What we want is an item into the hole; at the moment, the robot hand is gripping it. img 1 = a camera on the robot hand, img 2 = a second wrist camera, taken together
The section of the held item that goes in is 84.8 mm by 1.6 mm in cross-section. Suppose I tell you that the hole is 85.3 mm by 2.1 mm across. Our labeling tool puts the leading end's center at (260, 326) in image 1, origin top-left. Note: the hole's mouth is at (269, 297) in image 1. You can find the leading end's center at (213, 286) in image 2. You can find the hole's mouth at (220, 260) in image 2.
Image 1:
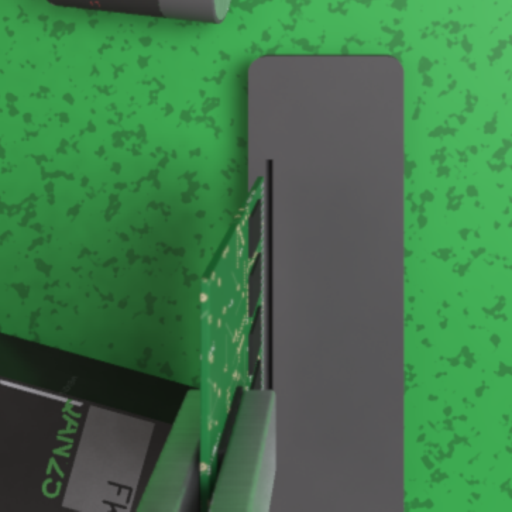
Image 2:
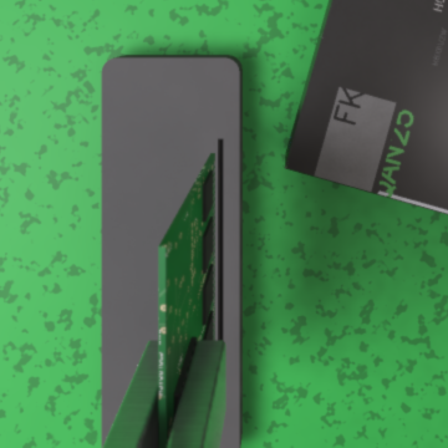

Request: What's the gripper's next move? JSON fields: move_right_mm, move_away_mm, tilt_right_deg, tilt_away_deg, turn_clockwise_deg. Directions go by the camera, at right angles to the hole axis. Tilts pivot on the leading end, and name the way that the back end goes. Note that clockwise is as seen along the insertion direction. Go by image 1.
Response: {"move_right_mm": 0.0, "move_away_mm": 0.0, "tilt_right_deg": 0, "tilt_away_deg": 0, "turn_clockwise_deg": 0}
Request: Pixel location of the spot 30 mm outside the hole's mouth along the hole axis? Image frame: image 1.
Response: (251, 359)
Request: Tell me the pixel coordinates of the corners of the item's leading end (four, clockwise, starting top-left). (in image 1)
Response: (258, 182), (263, 182), (263, 470), (258, 470)
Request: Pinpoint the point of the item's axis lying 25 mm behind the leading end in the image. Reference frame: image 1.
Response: (243, 388)
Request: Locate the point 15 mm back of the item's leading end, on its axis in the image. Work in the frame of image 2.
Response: (204, 316)
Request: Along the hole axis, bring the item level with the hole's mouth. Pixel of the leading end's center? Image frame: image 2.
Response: (220, 260)
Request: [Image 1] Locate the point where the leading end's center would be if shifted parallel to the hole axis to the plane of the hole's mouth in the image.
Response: (269, 297)
